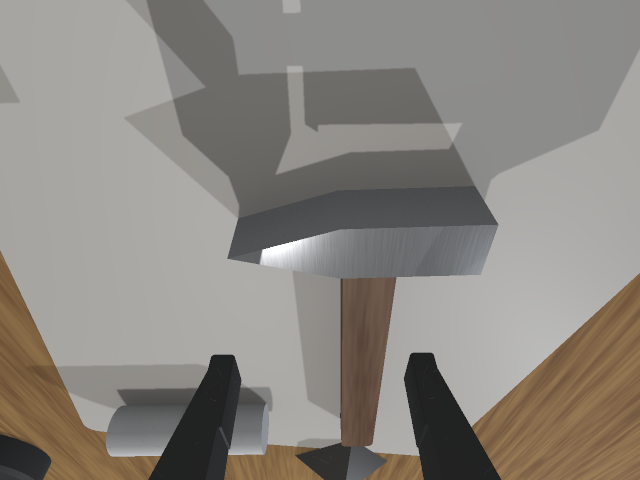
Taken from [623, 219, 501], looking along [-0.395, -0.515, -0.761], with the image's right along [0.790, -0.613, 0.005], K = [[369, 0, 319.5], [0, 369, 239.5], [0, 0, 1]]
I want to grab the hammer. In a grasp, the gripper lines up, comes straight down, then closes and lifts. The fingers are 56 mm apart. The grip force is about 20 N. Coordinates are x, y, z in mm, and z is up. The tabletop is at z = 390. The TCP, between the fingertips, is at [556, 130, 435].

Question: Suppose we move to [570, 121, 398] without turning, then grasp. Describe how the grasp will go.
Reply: It's held firmly, and lifts cleanly.

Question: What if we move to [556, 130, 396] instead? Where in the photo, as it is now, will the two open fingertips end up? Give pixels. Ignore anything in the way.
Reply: [254, 281] and [389, 279]

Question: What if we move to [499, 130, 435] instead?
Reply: [137, 415] and [279, 414]

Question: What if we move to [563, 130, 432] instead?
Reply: [255, 351] and [423, 349]
